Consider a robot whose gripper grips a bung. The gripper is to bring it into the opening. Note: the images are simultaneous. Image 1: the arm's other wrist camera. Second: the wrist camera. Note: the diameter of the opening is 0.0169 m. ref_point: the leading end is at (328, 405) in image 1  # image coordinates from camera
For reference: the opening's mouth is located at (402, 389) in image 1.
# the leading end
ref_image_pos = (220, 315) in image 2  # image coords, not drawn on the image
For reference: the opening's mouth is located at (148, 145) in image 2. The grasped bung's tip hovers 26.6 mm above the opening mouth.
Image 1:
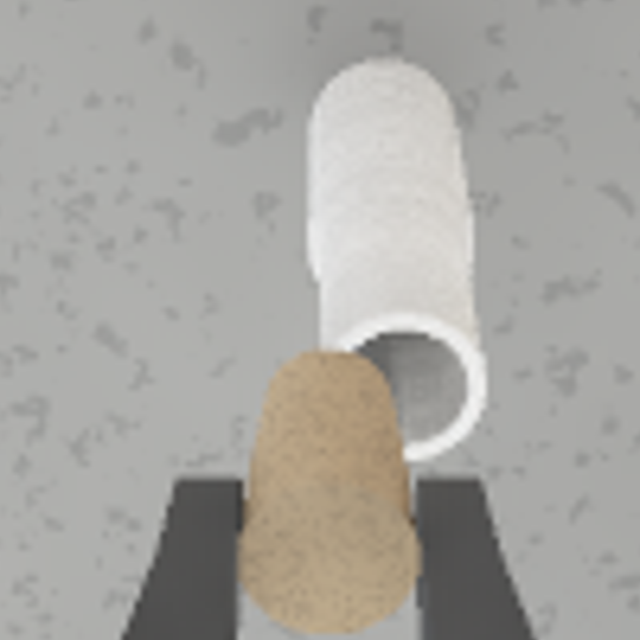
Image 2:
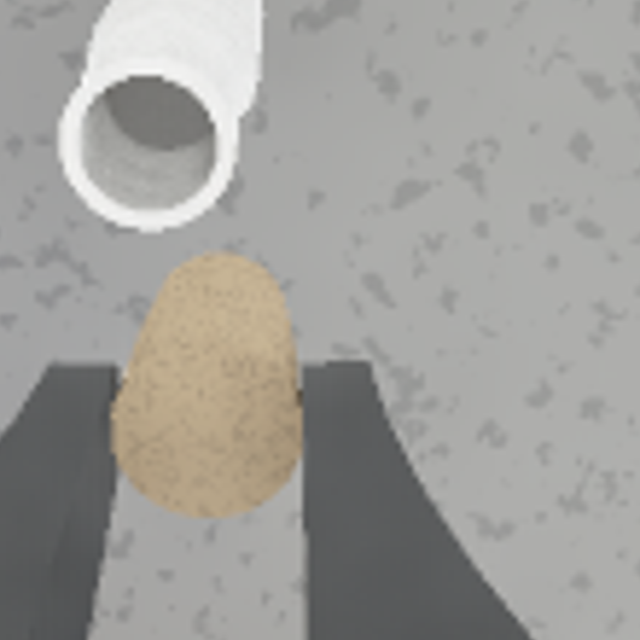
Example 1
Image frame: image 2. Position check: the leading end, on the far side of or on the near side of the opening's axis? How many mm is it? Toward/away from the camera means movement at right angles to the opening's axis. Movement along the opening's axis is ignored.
far side, 9.8 mm

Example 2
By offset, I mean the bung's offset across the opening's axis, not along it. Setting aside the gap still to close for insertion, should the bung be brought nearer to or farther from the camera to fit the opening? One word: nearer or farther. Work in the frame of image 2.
nearer

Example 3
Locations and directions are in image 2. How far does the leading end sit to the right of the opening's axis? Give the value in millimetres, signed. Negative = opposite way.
12.0

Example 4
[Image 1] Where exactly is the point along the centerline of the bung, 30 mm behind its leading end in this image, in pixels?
(328, 554)

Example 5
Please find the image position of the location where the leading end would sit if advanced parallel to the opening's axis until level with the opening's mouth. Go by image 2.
(229, 241)

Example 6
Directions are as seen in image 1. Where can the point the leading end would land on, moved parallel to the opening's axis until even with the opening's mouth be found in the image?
(328, 302)

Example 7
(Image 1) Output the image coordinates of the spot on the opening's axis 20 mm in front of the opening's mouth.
(409, 469)

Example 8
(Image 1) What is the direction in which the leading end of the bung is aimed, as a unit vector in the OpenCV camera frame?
[0.00, -0.46, 0.89]

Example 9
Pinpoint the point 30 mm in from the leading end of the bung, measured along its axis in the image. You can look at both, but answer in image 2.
(208, 427)

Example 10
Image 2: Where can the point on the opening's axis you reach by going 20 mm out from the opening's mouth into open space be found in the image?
(133, 189)
